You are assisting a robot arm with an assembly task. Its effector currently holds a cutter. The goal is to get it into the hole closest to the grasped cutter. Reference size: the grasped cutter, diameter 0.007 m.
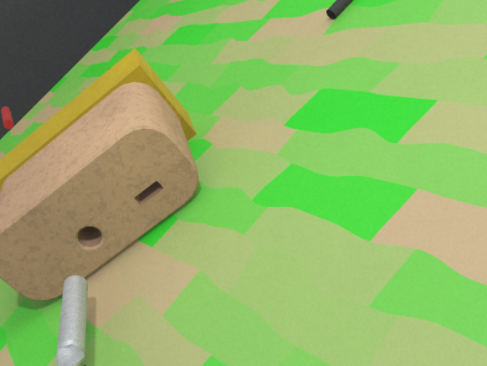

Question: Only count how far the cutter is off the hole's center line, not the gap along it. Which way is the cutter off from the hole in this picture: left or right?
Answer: left
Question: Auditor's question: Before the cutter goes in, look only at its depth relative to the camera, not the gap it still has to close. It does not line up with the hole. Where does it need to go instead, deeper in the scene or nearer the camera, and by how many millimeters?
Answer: Nearer the camera, 5.0 mm
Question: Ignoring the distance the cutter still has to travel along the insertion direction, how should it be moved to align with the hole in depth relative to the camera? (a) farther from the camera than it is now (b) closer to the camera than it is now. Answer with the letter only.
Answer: b
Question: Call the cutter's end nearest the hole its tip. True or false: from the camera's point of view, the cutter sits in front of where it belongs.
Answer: False
